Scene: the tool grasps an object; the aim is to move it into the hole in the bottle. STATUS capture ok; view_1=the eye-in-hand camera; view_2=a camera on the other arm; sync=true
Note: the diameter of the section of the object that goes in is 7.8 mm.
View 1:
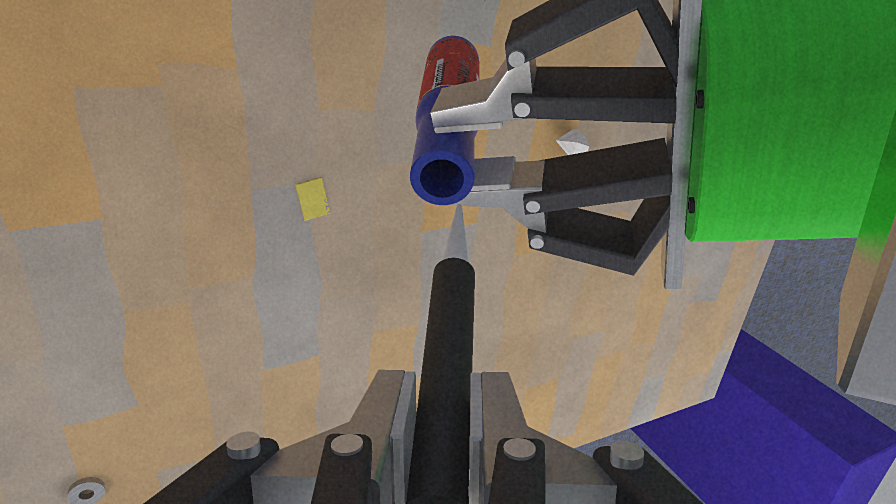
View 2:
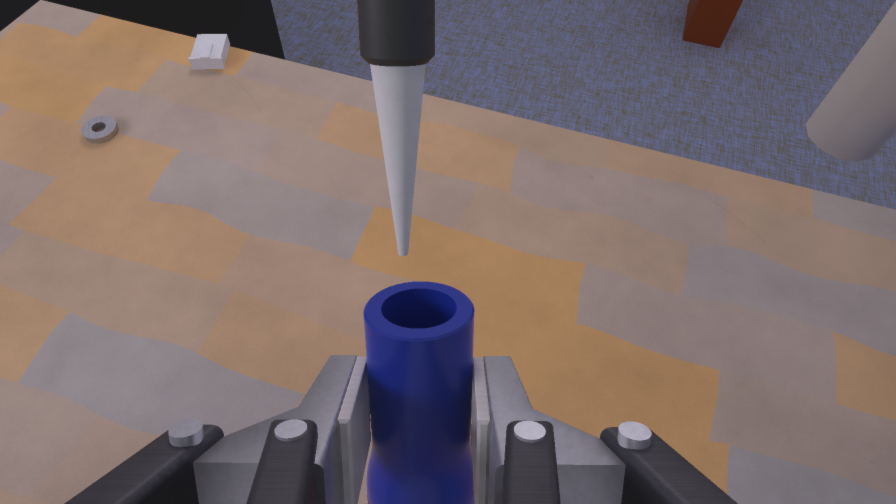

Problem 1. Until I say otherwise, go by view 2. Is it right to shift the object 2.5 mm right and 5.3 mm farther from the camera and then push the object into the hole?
Yes. It's already straight, so go ahead.
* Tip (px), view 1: (459,206)
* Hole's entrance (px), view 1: (441,178)
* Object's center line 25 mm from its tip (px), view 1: (455,259)
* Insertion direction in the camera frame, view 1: [0.04, -0.60, 0.80]
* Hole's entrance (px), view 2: (419,307)
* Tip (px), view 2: (403,254)
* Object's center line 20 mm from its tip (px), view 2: (399,132)
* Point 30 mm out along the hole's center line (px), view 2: (416,145)
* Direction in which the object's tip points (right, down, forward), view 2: [-0.01, 0.91, 0.42]
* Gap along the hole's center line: 13.5 mm
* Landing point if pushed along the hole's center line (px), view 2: (405,324)
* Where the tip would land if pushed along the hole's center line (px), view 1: (460,182)
